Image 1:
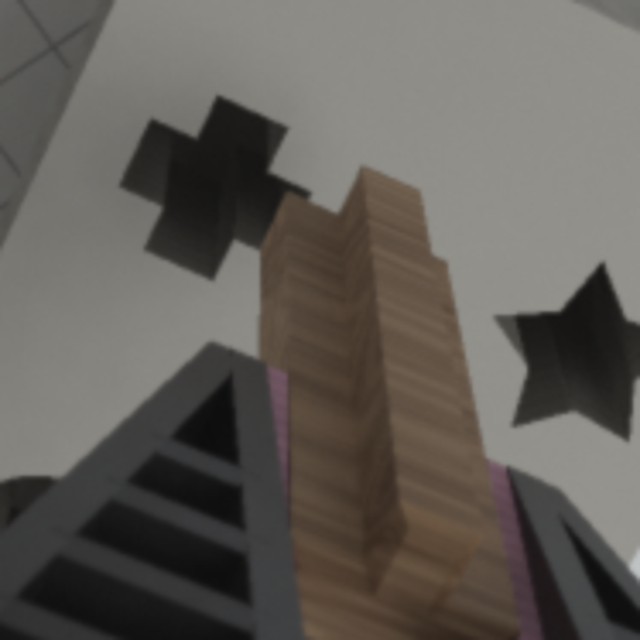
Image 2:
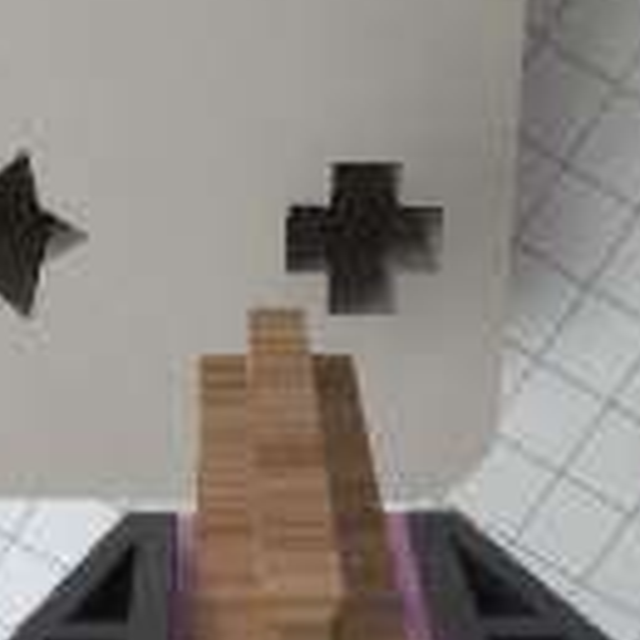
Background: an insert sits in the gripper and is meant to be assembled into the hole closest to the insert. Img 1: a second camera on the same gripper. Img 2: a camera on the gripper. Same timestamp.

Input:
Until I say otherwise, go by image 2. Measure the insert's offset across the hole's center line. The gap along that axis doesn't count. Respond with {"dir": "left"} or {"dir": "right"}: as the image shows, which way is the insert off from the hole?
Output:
{"dir": "left"}
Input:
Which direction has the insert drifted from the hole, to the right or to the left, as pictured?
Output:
It has drifted to the left.
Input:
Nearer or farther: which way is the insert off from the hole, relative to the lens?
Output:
Farther
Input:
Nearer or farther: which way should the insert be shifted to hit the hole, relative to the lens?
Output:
Nearer
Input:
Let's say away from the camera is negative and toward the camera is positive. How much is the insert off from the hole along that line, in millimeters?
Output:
-5.4 mm
